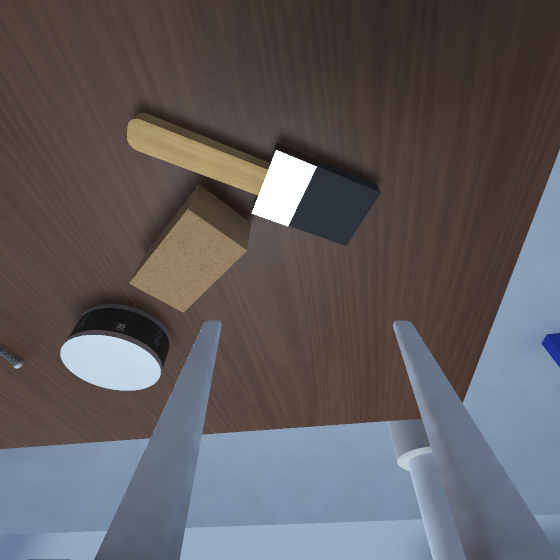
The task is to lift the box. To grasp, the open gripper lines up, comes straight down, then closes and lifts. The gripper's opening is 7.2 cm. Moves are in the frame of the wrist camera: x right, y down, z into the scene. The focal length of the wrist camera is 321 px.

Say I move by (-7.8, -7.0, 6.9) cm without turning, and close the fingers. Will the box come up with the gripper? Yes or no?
No
